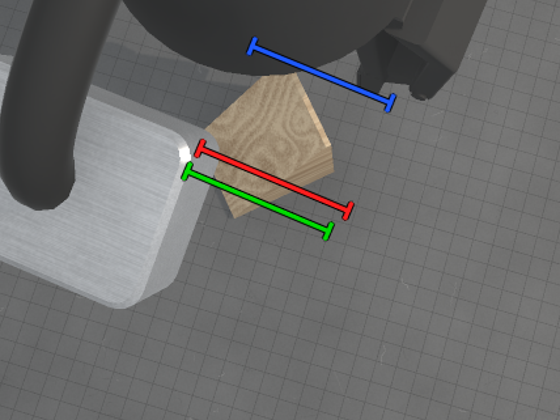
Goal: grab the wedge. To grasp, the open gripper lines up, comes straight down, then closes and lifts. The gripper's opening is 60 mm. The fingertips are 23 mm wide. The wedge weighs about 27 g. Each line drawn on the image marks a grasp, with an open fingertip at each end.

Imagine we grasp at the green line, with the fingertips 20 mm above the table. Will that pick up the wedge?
No.
